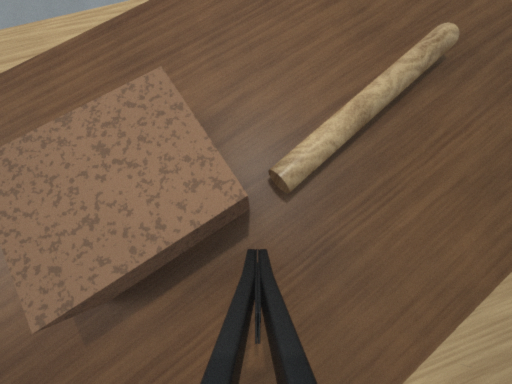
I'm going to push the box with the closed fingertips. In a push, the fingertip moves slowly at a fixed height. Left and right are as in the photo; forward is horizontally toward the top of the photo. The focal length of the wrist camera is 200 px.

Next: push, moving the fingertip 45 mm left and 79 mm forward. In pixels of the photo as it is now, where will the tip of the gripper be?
(191, 138)

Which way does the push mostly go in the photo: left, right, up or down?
up

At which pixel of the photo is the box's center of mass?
(132, 188)

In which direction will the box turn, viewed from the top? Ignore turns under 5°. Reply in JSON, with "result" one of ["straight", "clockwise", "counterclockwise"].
{"result": "counterclockwise"}

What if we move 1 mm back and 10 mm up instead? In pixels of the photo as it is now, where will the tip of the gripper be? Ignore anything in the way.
(257, 266)

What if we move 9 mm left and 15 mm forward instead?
(242, 235)
